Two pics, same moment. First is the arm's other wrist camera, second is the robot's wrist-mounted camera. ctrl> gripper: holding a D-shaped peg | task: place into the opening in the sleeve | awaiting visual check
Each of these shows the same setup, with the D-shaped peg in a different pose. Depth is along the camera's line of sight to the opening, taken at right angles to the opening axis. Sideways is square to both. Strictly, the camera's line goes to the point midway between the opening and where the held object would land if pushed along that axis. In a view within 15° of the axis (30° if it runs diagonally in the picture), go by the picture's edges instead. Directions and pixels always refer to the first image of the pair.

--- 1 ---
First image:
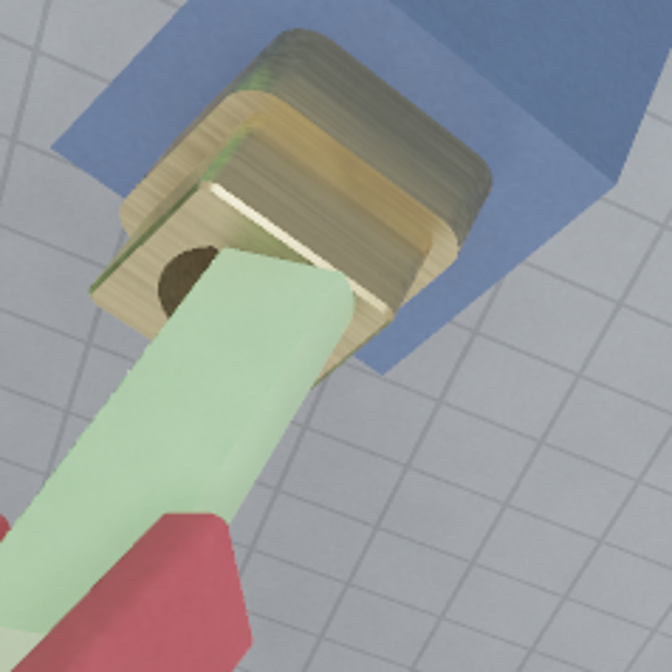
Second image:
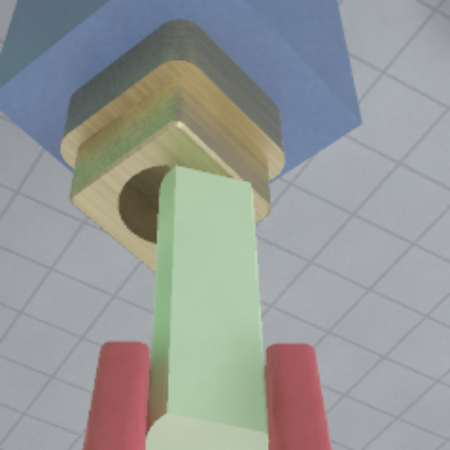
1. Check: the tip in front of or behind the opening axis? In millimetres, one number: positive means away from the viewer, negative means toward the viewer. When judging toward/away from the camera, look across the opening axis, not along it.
-4

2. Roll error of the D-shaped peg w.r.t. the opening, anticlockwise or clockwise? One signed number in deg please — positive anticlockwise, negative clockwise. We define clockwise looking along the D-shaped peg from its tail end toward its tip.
34

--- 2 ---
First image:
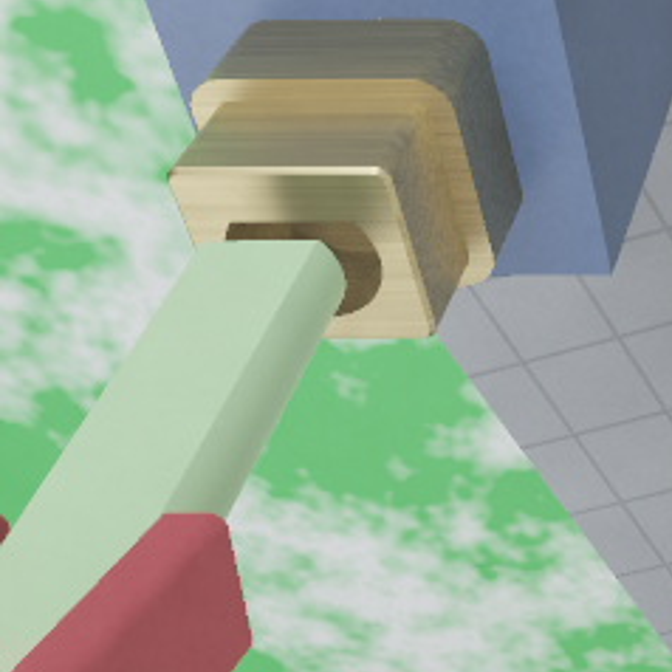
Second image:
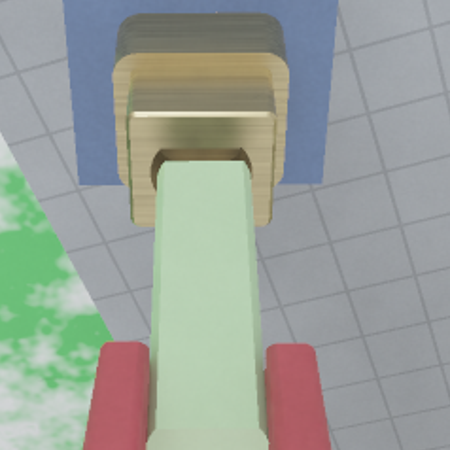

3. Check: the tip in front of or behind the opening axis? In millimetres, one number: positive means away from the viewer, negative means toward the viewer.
-2

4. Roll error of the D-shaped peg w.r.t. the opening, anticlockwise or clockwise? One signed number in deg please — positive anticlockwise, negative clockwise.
1

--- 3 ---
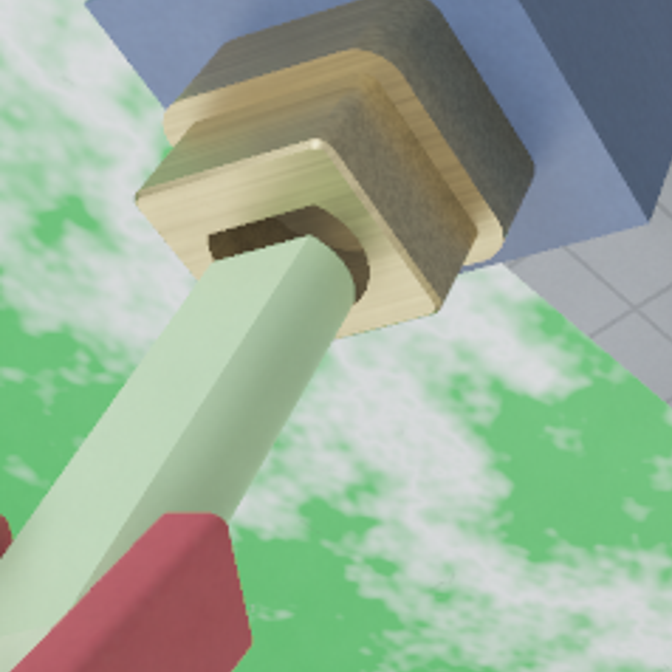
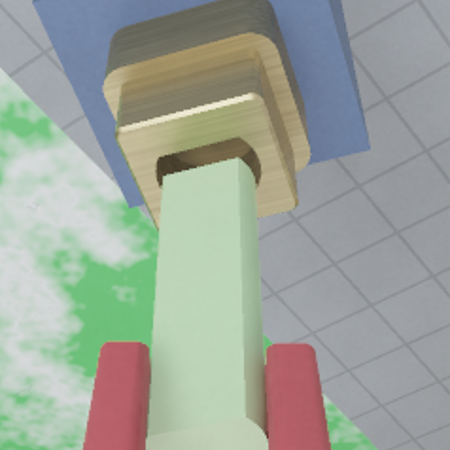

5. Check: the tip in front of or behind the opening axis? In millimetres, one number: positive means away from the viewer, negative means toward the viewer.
1

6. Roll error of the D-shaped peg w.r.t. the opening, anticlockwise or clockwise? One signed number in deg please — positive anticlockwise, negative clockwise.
0
